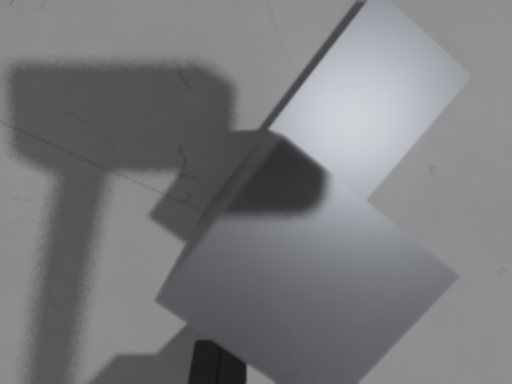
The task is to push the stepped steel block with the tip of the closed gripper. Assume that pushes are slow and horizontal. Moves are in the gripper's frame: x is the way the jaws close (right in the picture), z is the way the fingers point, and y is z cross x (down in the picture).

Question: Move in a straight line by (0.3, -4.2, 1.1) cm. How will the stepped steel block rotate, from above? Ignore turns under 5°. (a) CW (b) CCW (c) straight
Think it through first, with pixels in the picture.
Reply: The push goes from (221, 353) to (229, 221).
In the picture, it goes mostly up.
The center of mass is at (304, 203). Projected to the push's height, it's at (297, 192).
The push's line passes left of the center of mass.
Pushing up, left of the center of mass, turns it clockwise.
Answer: a
